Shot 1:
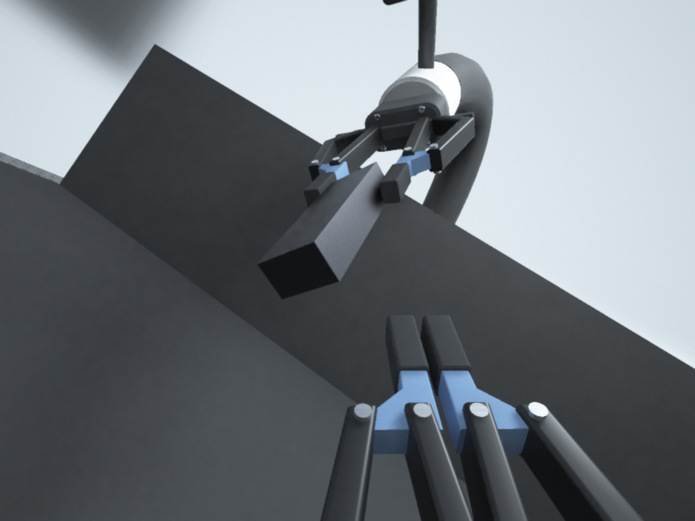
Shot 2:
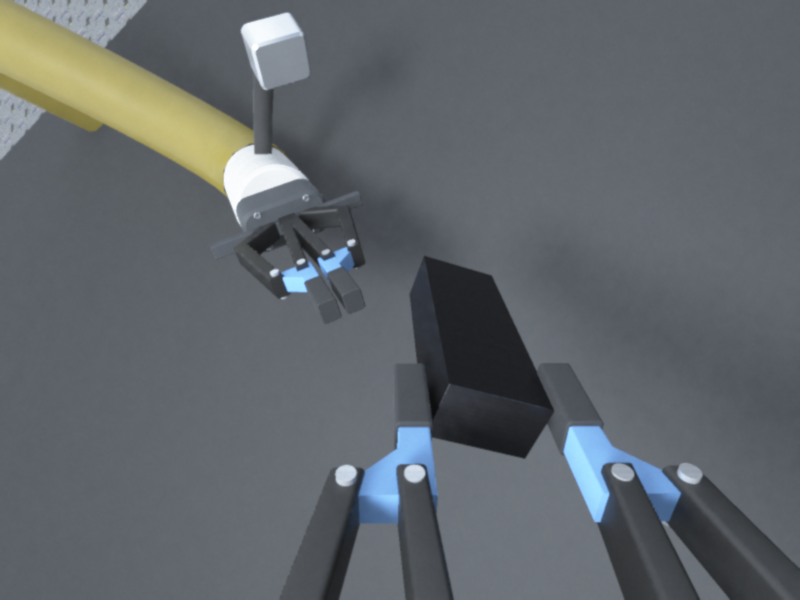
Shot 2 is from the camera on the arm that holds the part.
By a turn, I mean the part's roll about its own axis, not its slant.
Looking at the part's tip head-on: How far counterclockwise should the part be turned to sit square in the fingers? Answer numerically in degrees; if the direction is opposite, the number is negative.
-17
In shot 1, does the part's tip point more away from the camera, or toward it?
toward
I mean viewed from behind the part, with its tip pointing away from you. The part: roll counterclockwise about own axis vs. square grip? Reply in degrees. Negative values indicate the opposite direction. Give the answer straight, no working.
-17
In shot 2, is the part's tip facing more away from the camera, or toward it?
away
